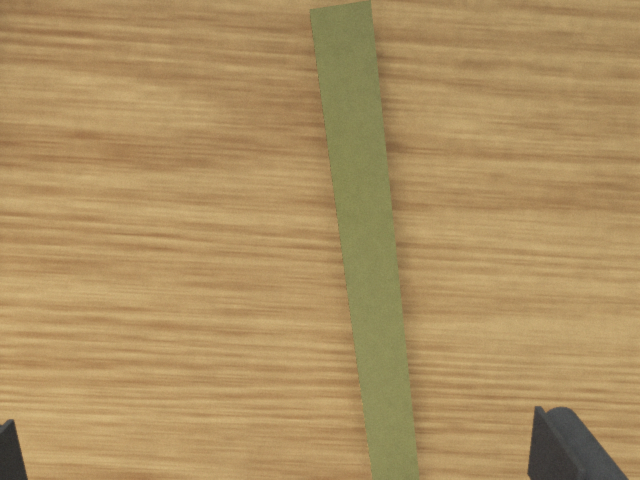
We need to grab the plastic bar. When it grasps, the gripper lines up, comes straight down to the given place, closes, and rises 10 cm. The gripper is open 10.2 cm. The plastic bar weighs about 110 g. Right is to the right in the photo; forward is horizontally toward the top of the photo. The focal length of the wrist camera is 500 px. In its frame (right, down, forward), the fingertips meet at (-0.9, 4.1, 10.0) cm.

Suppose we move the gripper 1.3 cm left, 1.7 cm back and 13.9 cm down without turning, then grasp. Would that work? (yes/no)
no

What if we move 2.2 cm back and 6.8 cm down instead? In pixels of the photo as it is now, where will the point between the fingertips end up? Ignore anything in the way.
(293, 364)

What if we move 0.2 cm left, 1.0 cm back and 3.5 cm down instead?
(281, 390)

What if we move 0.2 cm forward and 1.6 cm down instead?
(281, 390)

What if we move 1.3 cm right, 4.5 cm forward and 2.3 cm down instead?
(337, 201)
